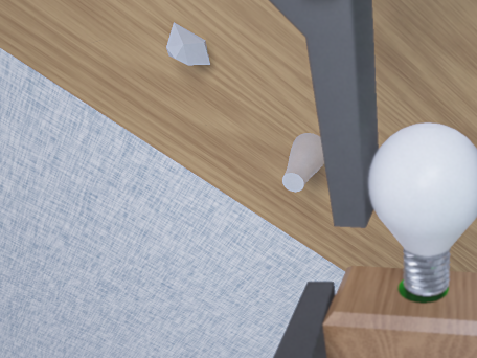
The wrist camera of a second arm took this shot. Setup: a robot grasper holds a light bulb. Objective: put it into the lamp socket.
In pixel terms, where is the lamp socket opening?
[423, 288]
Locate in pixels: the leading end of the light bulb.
[426, 283]
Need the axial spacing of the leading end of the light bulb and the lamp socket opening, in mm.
2.8
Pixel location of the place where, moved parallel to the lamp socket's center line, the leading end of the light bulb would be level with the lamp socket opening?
[426, 292]
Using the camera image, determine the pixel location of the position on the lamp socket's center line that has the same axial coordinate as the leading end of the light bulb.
[423, 279]
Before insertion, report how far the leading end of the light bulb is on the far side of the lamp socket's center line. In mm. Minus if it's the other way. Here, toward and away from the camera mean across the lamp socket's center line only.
-2.1
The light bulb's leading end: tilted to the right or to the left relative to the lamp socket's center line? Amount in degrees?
0°
